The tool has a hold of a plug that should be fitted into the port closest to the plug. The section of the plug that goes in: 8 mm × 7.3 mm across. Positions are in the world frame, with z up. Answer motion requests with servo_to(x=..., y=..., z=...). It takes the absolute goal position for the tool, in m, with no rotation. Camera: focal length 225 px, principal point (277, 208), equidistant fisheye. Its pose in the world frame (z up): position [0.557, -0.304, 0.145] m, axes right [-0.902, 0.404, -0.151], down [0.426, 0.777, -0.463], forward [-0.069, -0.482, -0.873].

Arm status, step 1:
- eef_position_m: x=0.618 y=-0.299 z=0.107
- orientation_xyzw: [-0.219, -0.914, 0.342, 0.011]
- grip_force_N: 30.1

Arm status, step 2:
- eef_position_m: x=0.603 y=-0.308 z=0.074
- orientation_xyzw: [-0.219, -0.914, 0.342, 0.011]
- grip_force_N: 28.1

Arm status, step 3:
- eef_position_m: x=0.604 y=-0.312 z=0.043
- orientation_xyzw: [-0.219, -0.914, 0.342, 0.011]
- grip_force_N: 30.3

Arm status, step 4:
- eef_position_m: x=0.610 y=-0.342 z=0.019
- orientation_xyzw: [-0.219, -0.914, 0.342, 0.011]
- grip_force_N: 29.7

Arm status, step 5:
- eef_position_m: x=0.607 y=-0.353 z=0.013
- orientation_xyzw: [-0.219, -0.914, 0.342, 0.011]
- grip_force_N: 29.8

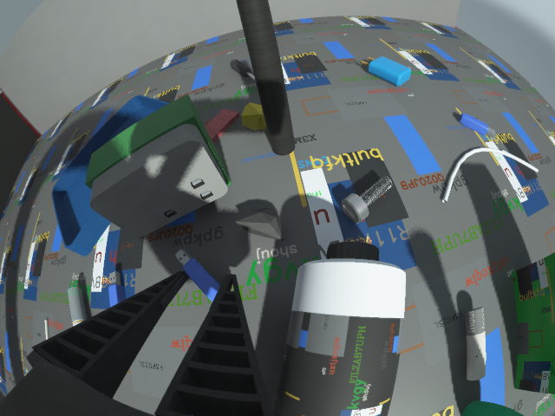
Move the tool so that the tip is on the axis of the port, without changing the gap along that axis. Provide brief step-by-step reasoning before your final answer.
Now at x=0.607 y=-0.353 z=0.013
Move by x=-0.001 y=0.000 z=0.006
x: 0.607 - 0.001 = 0.606
y: -0.353 + 0.000 = -0.353
z: 0.013 + 0.006 = 0.019
Answer: servo_to(x=0.606, y=-0.353, z=0.019)

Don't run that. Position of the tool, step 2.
x=0.603 y=-0.308 z=0.074

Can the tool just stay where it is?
servo_to(x=0.607, y=-0.353, z=0.013)

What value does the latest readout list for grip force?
29.8 N
